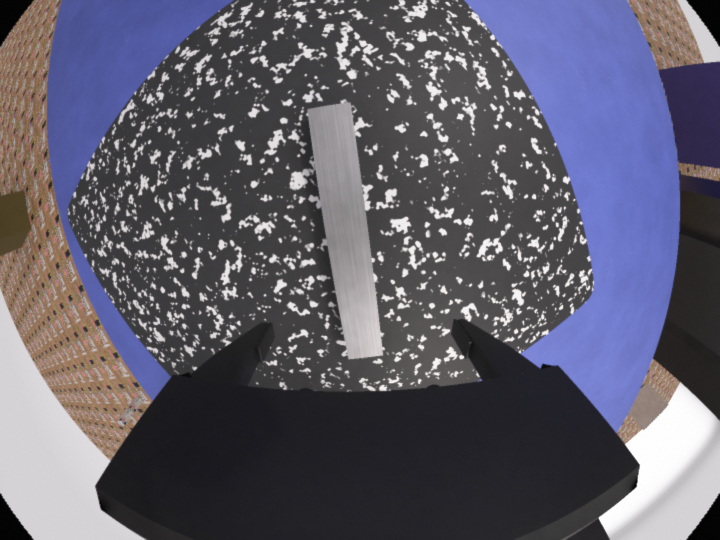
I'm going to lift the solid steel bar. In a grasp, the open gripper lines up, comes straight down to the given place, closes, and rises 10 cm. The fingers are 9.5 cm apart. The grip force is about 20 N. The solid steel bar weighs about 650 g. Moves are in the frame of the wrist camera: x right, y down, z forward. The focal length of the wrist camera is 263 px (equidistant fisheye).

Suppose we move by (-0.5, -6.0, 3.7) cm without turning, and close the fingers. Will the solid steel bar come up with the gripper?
Yes.

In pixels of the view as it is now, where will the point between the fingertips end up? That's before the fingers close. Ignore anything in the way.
(354, 225)
